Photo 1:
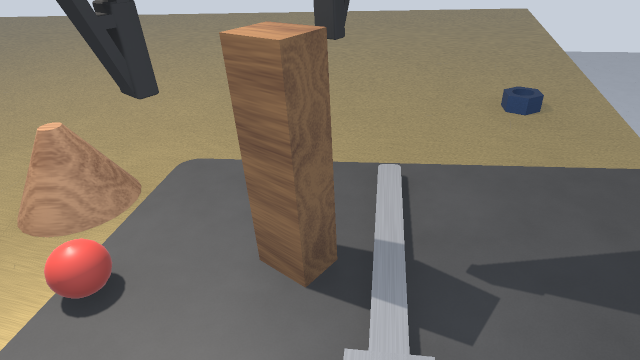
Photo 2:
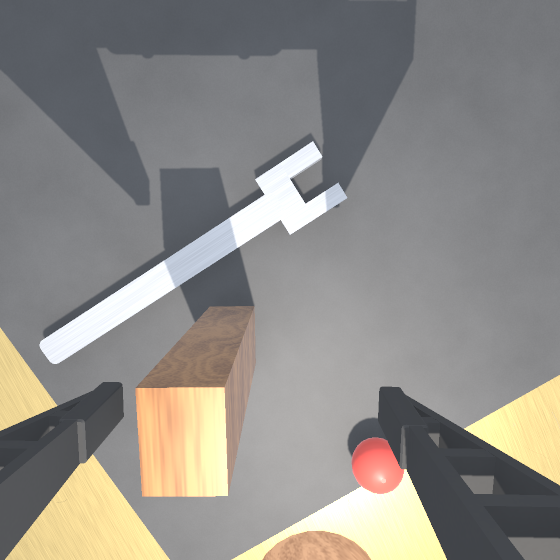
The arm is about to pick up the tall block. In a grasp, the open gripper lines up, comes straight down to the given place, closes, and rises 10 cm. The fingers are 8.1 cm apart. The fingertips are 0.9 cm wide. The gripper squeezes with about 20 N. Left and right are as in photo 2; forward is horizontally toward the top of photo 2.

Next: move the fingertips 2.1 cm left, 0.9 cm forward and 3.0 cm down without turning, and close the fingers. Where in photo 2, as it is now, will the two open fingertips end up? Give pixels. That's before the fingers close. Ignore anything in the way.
[100, 346] and [307, 349]

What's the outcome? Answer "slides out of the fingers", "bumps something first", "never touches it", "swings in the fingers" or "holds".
holds

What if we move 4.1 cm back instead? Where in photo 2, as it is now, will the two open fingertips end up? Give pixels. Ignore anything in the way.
[129, 516] and [374, 521]

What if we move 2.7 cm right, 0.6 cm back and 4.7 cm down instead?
[228, 367] and [416, 370]
